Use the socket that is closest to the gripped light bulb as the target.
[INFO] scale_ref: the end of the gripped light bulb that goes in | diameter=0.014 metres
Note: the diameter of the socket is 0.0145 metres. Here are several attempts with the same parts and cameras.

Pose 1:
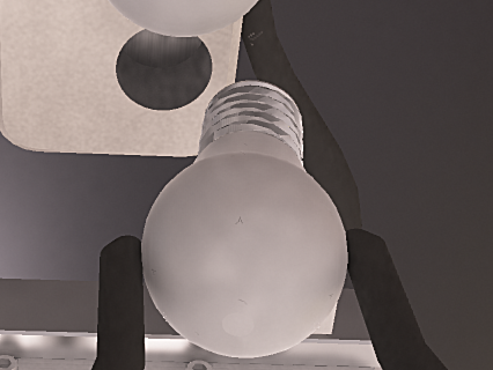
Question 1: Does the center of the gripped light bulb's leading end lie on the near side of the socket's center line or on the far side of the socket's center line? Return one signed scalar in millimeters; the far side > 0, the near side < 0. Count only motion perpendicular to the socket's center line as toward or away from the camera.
5
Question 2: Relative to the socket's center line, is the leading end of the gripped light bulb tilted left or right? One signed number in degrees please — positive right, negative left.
9
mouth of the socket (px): (164, 69)
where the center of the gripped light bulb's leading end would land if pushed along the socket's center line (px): (243, 83)

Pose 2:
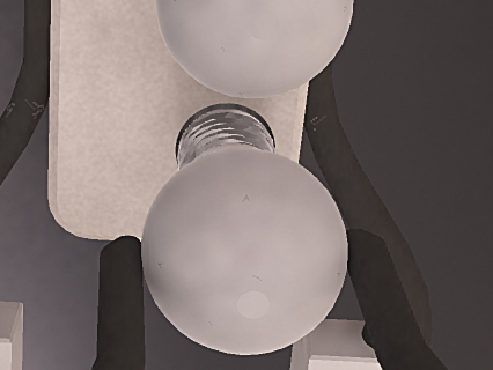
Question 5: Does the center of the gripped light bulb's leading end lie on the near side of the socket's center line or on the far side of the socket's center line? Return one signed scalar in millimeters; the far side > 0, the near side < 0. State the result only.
0
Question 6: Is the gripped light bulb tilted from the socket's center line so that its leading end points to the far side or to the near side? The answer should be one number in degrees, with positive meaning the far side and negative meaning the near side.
0
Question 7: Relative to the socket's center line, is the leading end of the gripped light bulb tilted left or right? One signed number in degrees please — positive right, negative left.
0
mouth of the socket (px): (225, 150)
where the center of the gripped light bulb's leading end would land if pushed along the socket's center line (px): (224, 149)

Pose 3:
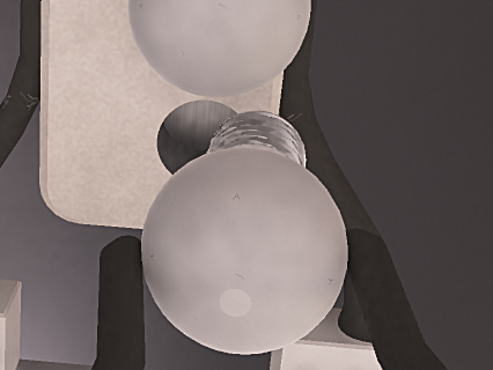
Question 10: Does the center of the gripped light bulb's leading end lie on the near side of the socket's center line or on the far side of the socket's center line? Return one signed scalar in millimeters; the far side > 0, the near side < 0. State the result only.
-2
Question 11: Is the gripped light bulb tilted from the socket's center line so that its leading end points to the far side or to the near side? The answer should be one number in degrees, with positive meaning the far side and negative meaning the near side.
2
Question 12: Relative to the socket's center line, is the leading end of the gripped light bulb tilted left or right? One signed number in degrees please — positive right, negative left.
6
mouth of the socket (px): (203, 143)
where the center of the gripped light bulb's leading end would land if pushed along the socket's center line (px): (254, 130)

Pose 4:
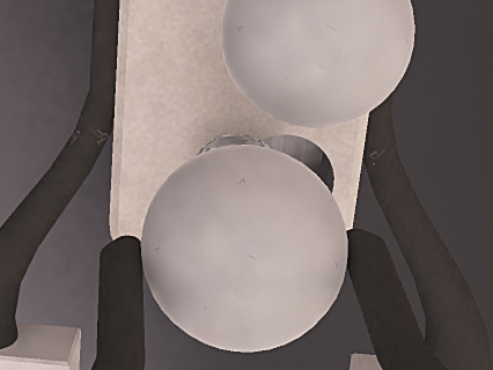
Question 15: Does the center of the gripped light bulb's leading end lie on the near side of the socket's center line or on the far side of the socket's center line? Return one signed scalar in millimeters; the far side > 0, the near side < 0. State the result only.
-2
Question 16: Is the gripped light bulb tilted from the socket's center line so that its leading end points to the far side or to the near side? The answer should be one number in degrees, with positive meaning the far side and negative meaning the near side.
6
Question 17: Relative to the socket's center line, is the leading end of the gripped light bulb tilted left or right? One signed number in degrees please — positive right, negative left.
-1
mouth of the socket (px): (284, 181)
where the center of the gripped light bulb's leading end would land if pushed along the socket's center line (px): (235, 172)

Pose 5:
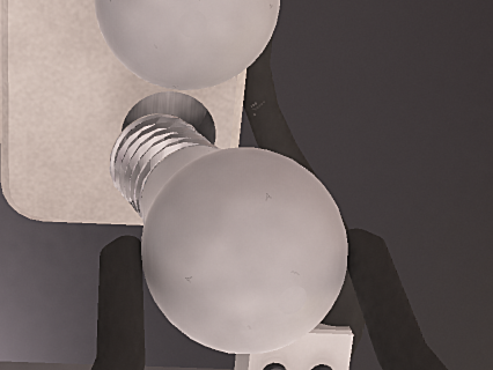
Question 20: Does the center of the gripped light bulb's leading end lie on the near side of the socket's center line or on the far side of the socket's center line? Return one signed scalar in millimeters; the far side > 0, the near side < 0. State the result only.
-1
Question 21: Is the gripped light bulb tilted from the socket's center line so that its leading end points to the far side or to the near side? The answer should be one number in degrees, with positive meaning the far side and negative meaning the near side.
1
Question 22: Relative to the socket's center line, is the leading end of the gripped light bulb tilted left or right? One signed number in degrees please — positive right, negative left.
-19
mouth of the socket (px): (168, 135)
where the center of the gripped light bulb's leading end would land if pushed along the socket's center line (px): (152, 131)
